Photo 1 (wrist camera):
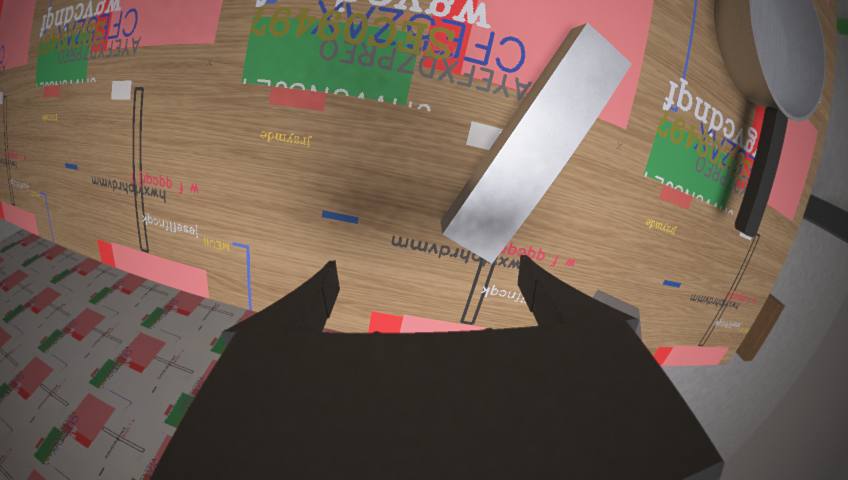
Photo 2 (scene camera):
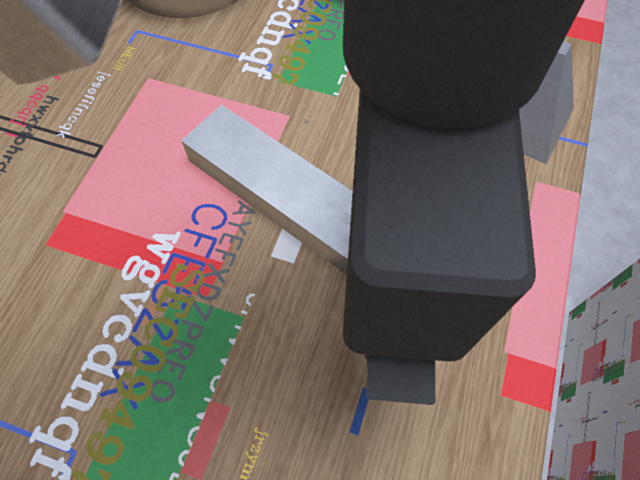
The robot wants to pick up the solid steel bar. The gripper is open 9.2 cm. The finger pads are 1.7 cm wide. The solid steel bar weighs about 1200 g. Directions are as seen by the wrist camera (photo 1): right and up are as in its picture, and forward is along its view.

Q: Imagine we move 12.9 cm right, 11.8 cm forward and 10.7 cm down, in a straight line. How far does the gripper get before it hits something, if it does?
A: About 14.1 cm

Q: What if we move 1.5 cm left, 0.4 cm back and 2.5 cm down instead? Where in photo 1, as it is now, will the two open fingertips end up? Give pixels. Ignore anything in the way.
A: (310, 323) and (491, 320)

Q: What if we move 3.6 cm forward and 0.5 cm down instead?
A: (352, 276) and (503, 272)

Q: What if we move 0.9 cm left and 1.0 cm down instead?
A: (322, 294) and (502, 289)

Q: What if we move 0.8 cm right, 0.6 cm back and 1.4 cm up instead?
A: (350, 248) and (538, 242)

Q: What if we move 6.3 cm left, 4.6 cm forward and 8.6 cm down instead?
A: (275, 384) and (402, 390)

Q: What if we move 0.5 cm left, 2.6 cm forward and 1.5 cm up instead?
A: (340, 245) and (499, 240)

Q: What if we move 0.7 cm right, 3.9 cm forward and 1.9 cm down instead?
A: (365, 299) and (512, 294)

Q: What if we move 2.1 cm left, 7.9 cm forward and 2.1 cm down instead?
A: (337, 291) and (461, 288)
